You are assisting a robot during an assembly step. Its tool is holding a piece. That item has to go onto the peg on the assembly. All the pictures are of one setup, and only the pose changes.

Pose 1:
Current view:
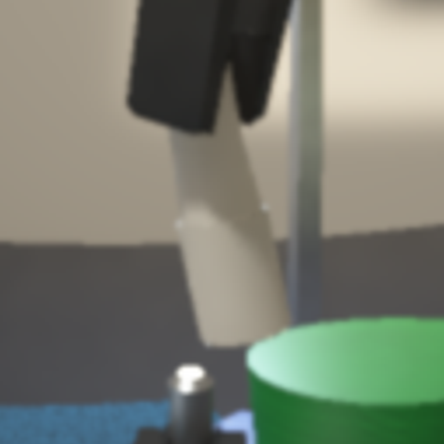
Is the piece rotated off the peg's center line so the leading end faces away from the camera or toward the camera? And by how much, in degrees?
toward, 4 deg

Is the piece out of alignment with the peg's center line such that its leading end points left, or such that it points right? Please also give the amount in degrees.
right, 11 deg

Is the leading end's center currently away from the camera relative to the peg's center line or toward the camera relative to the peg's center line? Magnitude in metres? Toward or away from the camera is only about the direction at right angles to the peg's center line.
away, 0.0071 m

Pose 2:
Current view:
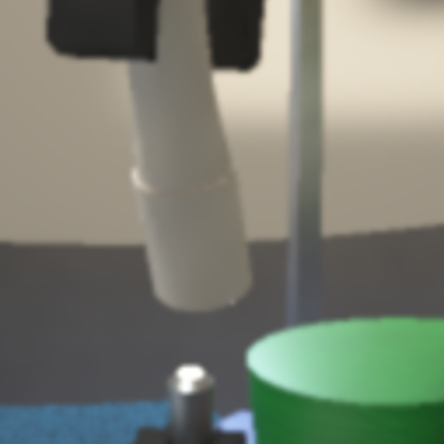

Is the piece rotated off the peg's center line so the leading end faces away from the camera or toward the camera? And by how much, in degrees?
away, 16 deg

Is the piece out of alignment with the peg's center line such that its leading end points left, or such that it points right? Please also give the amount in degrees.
right, 7 deg

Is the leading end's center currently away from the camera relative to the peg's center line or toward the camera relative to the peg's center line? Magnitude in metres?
away, 0.0008 m

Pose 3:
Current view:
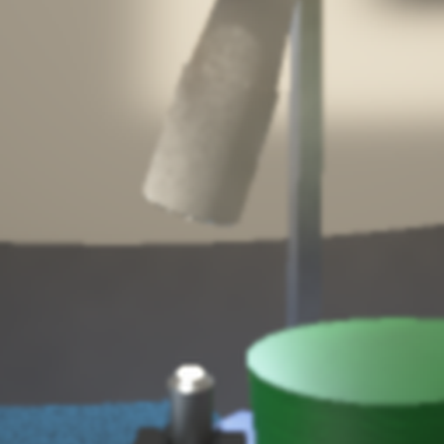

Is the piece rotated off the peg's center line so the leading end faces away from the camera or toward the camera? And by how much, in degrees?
toward, 1 deg

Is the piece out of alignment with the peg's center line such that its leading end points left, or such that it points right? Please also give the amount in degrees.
left, 17 deg

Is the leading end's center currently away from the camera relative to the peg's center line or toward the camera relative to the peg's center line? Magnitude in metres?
toward, 0.0020 m

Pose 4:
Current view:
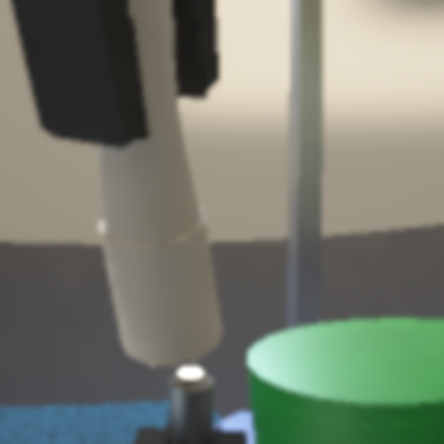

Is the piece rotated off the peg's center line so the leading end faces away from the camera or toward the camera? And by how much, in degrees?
away, 13 deg

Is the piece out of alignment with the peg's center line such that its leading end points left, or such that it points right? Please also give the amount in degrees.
right, 7 deg

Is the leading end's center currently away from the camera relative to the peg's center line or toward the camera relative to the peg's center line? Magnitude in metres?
toward, 0.0039 m

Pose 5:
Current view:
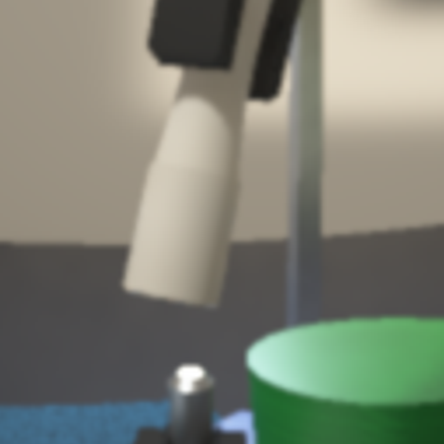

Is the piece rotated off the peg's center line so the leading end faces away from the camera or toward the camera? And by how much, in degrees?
toward, 18 deg

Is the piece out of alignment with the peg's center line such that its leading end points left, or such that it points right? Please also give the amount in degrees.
left, 12 deg

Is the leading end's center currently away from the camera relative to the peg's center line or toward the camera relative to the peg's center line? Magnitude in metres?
away, 0.0021 m

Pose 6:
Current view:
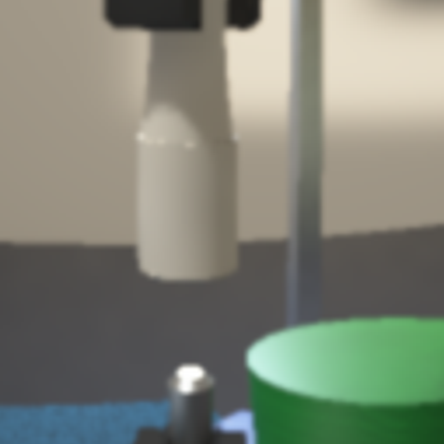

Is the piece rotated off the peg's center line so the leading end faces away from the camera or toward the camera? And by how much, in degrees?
0 deg

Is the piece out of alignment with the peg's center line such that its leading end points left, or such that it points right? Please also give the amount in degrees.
0 deg

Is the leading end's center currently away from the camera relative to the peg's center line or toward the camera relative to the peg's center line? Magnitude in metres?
0.0000 m
